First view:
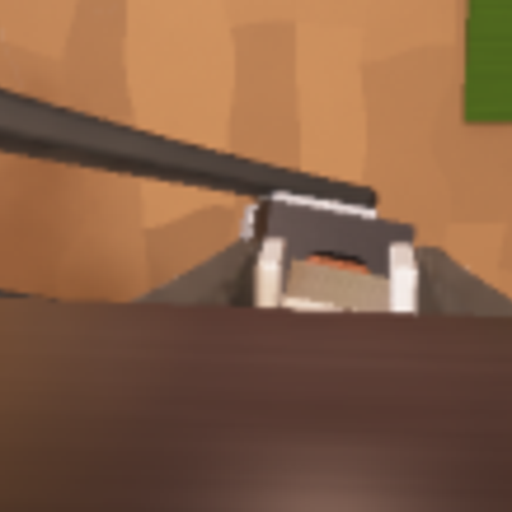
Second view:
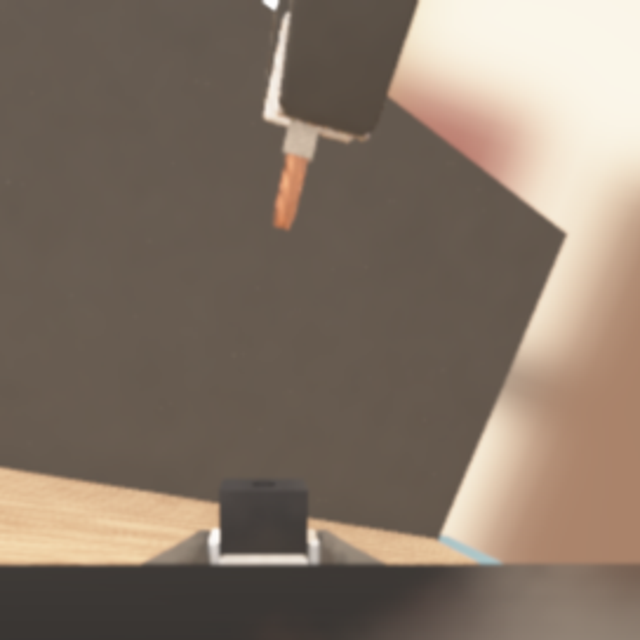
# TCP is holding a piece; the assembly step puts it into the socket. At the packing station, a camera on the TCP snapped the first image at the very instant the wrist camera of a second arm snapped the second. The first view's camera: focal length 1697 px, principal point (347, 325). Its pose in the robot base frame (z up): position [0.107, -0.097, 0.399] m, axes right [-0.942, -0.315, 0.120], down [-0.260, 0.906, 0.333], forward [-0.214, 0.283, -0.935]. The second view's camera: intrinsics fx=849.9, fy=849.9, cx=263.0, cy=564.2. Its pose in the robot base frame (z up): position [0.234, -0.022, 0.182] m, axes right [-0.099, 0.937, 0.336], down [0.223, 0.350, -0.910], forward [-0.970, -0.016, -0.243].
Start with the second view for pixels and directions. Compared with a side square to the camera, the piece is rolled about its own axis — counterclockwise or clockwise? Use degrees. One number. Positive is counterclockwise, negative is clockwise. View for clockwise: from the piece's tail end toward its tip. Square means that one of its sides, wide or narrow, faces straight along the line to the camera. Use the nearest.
-1

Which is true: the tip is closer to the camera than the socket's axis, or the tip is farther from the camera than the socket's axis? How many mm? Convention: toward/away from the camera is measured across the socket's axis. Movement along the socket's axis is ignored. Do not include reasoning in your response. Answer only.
11 mm closer

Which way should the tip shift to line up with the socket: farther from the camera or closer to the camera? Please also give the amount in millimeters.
11 mm farther

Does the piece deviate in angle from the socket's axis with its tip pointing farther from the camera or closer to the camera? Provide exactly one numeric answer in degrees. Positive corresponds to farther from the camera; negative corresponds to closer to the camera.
12

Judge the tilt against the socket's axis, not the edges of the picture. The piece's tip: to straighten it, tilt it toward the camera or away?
Toward, by 12°.
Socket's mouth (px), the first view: (335, 269)
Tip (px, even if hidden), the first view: (337, 272)
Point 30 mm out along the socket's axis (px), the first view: (387, 264)
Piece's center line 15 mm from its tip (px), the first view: (336, 295)
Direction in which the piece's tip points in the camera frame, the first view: [0.00, -0.20, 0.98]
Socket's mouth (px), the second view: (263, 484)
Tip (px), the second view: (281, 227)
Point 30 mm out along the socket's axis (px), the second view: (263, 337)
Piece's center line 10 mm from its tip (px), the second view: (294, 169)
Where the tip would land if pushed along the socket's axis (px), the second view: (280, 490)
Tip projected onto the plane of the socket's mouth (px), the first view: (260, 279)
